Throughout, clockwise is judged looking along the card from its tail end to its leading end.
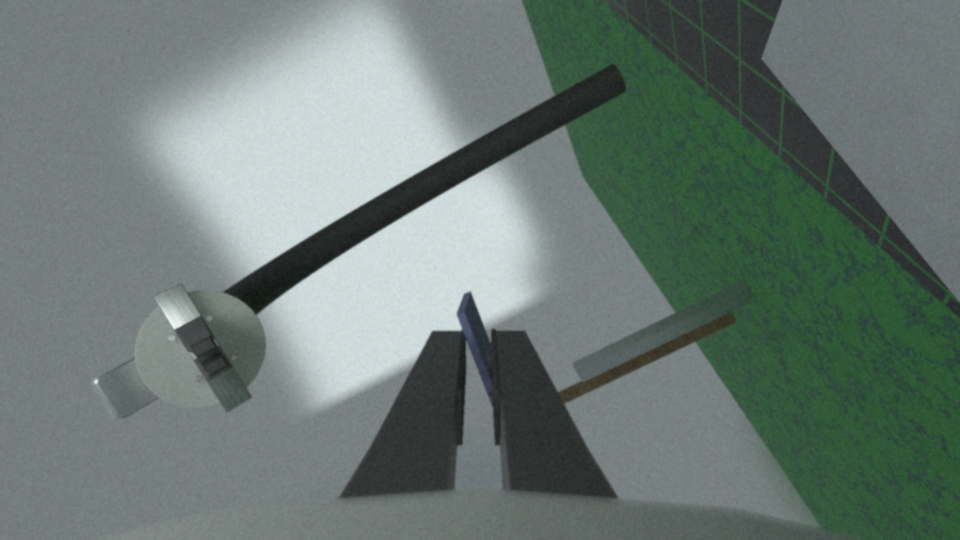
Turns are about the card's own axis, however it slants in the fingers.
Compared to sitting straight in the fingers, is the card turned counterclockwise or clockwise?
counterclockwise

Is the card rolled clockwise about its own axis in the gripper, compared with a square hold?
no
